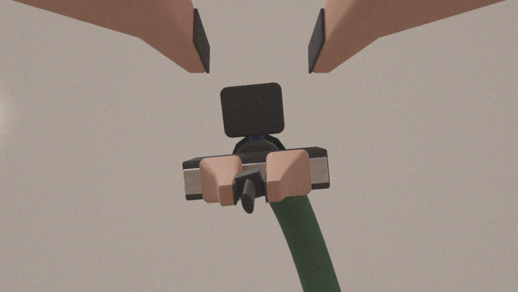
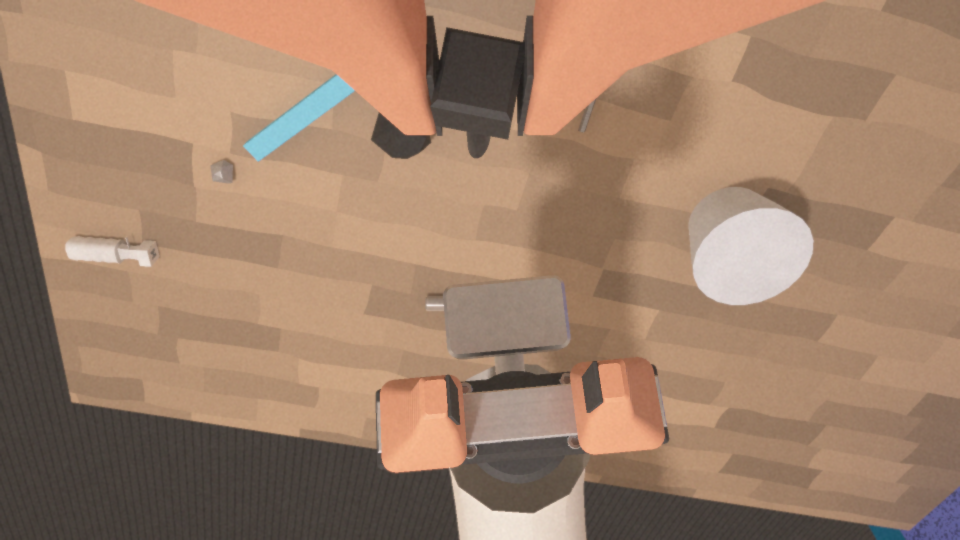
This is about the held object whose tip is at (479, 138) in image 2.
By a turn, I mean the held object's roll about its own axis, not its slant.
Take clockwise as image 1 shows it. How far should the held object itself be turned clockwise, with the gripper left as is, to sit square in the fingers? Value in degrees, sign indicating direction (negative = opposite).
+11
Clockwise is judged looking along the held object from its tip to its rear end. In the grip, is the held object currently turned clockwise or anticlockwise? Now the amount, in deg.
Anticlockwise, 11°
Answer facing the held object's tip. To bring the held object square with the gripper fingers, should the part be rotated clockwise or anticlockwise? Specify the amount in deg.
Clockwise, 11°
